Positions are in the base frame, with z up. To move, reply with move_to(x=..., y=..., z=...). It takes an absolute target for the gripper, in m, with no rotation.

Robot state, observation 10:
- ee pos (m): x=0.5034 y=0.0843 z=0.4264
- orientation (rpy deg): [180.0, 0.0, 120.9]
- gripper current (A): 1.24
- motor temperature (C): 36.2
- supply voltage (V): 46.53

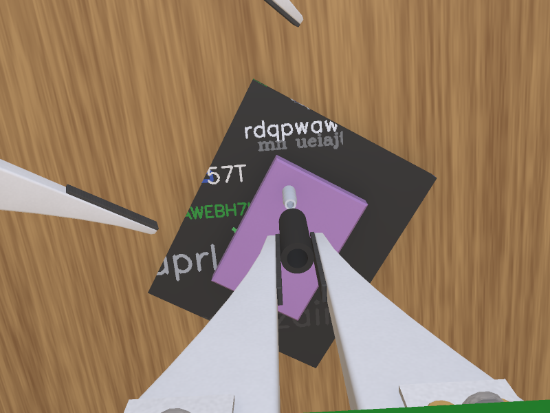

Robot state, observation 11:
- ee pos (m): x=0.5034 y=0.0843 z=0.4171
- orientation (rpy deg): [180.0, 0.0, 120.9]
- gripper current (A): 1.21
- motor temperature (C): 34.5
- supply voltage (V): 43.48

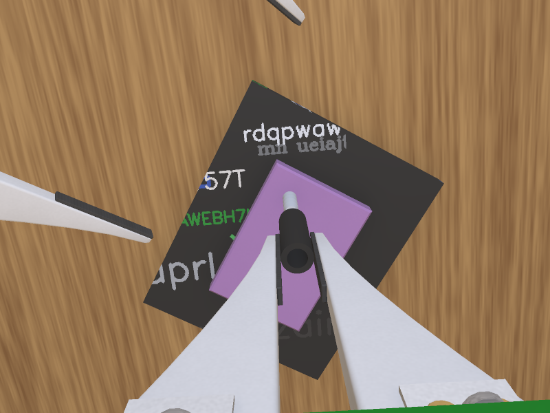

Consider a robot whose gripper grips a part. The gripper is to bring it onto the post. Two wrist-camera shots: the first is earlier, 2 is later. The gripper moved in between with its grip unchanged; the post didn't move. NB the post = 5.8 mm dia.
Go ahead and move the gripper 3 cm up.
move_to(x=0.5034, y=0.0843, z=0.4471)
